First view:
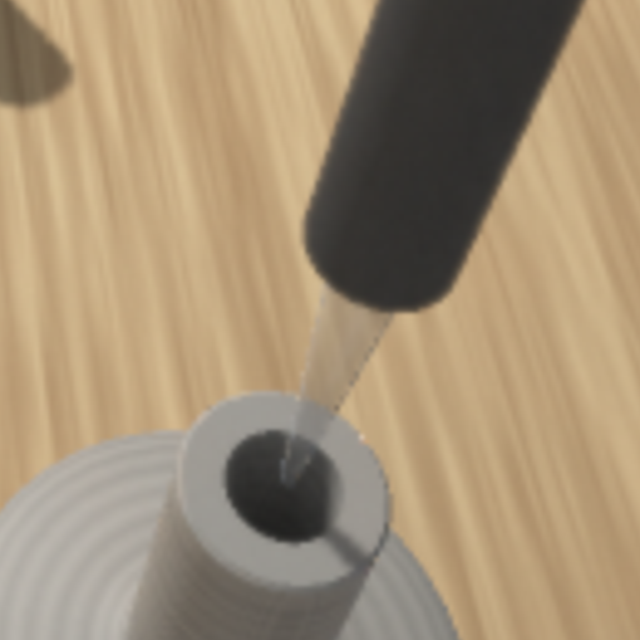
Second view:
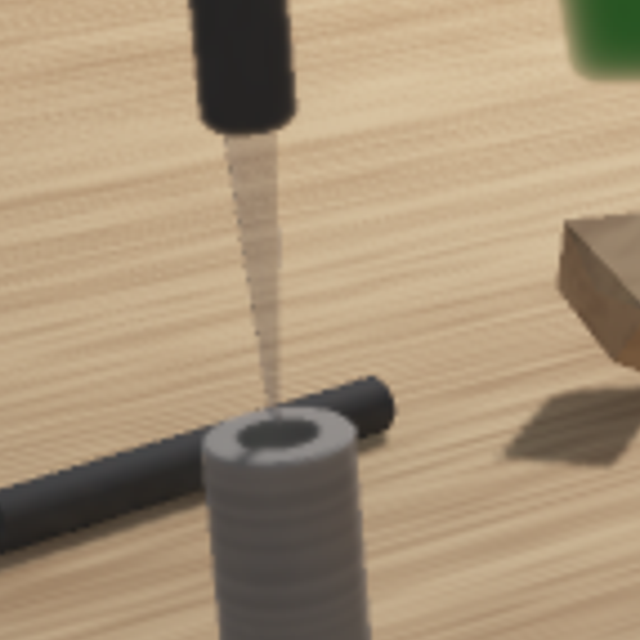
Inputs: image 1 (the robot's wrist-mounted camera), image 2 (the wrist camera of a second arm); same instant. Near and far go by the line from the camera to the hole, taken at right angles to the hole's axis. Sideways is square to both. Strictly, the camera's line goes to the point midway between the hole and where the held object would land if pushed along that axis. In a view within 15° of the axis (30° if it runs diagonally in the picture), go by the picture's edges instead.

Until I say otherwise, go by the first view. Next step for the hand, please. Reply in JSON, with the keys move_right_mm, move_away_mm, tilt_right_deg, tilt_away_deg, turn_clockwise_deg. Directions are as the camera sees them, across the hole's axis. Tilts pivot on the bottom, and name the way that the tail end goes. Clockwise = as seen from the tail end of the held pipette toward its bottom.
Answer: {"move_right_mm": -0.1, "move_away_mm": 0.1, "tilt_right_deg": 0, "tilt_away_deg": 0, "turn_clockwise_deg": 0}
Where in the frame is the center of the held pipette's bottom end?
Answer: (287, 480)
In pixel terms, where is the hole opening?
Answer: (284, 485)
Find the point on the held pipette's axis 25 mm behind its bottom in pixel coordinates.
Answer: (359, 298)
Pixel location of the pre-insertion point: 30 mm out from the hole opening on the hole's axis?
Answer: (371, 263)
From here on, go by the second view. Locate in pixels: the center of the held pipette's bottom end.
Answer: (275, 422)
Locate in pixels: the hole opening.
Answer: (278, 434)
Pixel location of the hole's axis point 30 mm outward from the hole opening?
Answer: (252, 140)
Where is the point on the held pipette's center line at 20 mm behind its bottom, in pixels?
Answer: (258, 228)
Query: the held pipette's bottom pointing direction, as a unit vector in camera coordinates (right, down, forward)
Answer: [0.04, 0.96, 0.26]
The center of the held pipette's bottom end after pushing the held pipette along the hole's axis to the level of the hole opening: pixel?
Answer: (276, 434)
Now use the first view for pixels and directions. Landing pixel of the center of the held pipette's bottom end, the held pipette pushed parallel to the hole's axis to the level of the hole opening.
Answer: (284, 488)
